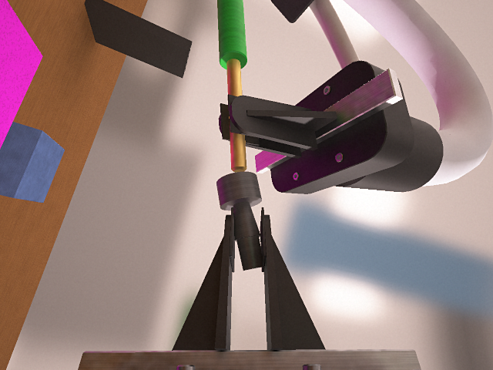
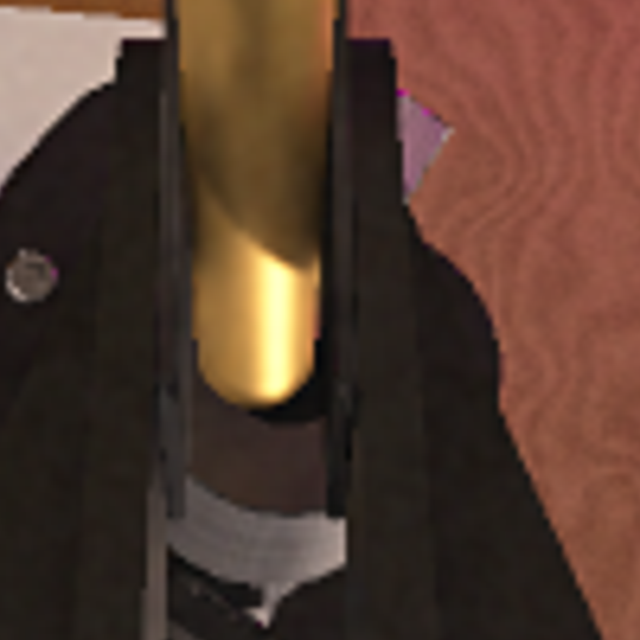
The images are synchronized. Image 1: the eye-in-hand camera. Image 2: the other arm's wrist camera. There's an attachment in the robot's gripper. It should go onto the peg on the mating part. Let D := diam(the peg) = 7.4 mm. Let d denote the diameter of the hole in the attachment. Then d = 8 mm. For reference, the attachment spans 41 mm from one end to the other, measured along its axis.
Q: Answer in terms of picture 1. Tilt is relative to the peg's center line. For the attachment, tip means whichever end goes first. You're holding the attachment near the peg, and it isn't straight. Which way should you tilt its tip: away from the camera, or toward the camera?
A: toward
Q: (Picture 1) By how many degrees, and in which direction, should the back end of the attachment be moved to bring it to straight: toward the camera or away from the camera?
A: 3°, away from the camera
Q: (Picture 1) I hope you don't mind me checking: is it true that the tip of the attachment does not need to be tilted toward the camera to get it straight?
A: No
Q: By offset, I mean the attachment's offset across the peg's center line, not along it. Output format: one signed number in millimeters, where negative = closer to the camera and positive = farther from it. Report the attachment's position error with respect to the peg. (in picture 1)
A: 1.4
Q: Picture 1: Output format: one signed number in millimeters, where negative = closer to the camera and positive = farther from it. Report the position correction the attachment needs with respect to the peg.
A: -1.4
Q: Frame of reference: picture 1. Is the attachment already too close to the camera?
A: No
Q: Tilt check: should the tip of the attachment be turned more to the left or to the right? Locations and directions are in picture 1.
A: right
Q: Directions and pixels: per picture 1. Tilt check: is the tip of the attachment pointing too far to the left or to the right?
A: left
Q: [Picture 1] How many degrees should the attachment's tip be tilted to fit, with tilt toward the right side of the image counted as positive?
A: 7°
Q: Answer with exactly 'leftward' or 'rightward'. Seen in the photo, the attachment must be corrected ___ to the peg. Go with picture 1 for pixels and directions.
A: rightward
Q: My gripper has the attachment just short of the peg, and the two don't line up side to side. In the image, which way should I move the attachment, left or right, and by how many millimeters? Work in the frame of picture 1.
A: Right, 1.4 mm
